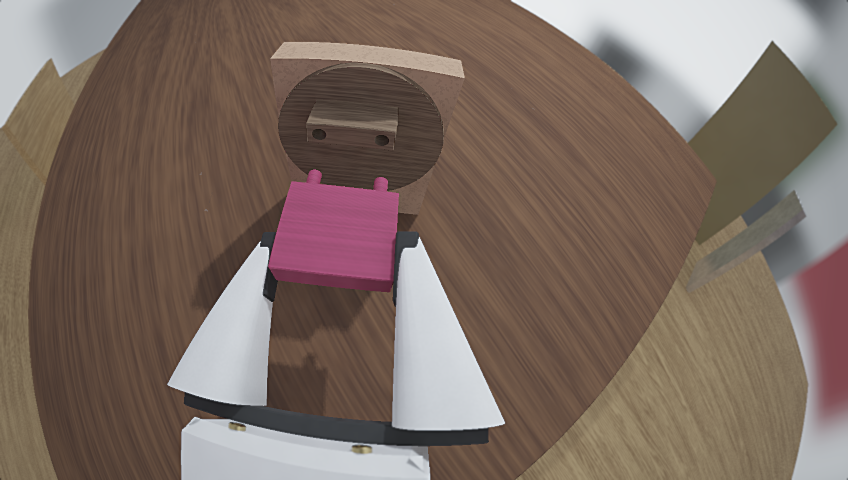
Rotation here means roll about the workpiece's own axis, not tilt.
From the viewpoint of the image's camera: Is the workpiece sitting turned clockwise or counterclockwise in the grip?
clockwise
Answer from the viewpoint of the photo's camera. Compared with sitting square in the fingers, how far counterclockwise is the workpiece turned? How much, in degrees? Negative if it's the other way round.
-12.5
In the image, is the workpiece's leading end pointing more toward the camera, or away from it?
away
